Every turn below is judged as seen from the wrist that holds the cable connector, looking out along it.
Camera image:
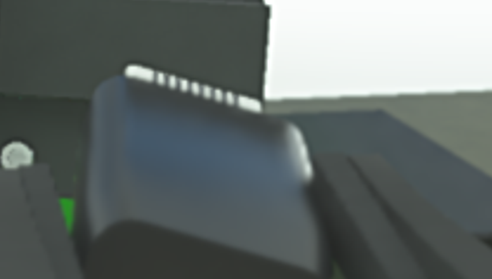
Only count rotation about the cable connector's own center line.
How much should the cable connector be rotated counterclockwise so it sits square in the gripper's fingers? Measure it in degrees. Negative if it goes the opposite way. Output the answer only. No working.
16.7
